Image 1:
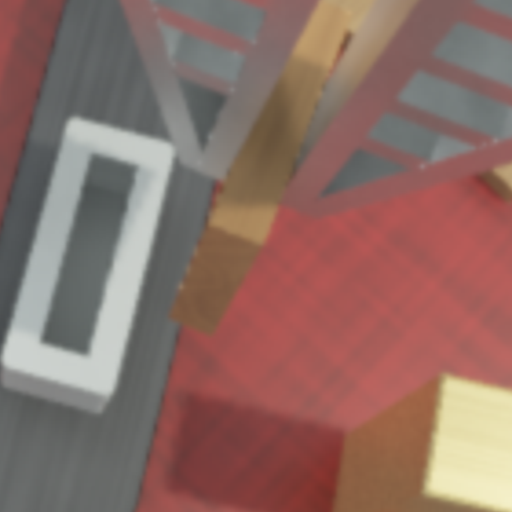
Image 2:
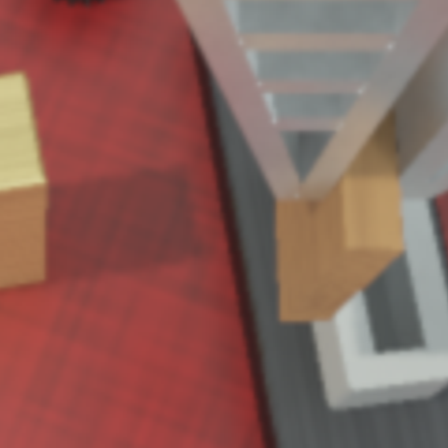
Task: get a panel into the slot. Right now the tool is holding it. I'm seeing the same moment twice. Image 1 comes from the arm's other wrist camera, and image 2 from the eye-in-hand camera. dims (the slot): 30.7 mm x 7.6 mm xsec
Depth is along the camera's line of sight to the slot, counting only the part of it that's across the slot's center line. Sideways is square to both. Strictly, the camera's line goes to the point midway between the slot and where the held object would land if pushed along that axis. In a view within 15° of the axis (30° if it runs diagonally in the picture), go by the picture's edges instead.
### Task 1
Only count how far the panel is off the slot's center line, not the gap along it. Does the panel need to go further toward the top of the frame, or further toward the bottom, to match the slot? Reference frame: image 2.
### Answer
Further toward the top

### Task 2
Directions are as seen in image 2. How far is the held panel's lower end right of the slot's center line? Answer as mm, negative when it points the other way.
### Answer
-16.3

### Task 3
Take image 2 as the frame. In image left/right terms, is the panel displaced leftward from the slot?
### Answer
Yes

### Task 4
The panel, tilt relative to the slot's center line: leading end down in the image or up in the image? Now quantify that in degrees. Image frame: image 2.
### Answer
1.7° up

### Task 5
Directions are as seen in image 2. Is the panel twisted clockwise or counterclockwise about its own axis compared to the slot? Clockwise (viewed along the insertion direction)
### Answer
Clockwise

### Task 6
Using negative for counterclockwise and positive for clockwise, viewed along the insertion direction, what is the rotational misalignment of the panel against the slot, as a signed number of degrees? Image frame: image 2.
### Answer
+7.7°

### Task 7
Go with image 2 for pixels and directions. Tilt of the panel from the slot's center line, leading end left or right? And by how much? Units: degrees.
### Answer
1.5° left

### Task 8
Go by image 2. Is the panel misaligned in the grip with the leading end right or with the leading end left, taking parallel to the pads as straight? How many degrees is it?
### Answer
Can't tell exactly from this view: somewhere between 10.0° left and 25.0° right. A closer look or another angle would help.
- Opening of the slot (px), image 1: (90, 252)
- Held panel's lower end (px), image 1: (229, 228)
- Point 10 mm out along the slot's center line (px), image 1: (95, 234)
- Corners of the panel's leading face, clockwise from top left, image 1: (245, 124), (288, 140), (211, 337), (167, 318)
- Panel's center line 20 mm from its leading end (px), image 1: (253, 176)
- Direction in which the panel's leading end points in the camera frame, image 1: [0.01, 0.35, 0.94]
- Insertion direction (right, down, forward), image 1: [0.00, 0.32, 0.95]
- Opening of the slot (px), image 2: (379, 248)
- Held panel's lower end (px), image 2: (299, 209)
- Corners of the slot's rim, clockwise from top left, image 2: (333, 153), (383, 146), (427, 348), (374, 355)
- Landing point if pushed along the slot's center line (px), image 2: (268, 265)
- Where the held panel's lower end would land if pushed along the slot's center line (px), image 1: (198, 280)

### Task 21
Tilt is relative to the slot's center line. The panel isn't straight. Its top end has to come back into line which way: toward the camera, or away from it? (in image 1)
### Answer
toward

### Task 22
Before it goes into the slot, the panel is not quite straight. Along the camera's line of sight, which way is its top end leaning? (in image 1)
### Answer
Away from the camera
